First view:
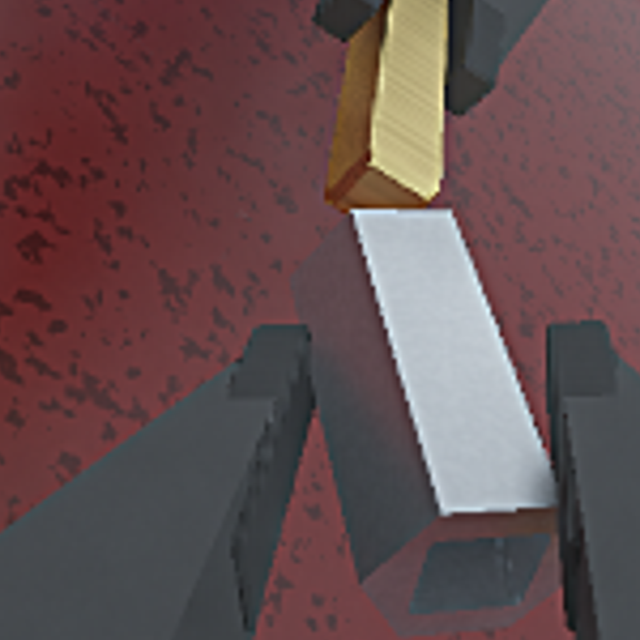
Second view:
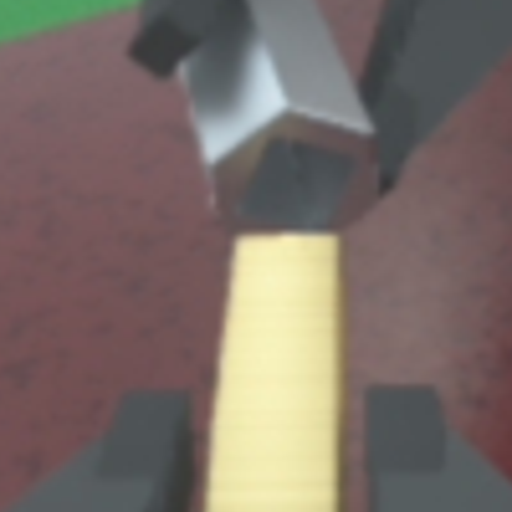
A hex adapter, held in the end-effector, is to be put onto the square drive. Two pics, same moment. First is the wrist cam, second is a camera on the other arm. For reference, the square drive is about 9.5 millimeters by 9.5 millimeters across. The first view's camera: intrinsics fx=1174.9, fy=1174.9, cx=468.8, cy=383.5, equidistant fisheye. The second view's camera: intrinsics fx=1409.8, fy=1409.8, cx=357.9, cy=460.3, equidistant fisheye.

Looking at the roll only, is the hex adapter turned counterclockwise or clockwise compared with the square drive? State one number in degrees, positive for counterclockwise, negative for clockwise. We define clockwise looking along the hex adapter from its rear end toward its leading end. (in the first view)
25.4
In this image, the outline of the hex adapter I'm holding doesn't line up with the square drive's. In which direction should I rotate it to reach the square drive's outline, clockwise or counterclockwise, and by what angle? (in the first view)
Clockwise, 25.4°.
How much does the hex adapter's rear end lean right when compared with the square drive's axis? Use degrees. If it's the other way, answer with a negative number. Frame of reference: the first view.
14.9
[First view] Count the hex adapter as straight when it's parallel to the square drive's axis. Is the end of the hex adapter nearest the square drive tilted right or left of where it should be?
left
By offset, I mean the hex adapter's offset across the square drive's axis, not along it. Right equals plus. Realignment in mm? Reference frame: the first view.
-1.2 mm
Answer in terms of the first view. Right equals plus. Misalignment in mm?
1.2 mm
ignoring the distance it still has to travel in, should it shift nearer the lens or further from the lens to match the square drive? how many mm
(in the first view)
further from the lens, 2.3 mm
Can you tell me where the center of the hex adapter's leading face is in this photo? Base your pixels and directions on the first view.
[385, 275]
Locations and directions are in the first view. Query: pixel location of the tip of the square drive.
[380, 201]
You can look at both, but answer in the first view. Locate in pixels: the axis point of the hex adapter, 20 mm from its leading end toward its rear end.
[432, 428]
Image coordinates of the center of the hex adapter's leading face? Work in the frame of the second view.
[295, 185]
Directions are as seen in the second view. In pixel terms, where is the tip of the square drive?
[290, 275]
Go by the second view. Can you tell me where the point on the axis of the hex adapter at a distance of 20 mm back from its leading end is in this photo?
[262, 88]
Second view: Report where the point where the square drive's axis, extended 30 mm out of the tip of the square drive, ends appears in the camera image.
[298, 146]
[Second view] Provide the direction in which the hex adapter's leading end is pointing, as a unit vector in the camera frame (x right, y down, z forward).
[0.22, 0.69, -0.68]
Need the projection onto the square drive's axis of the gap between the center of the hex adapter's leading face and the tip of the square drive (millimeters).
14.3
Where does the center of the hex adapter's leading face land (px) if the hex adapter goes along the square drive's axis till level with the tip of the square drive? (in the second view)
[291, 251]
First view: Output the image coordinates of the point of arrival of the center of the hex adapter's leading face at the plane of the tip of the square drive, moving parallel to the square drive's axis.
[393, 186]
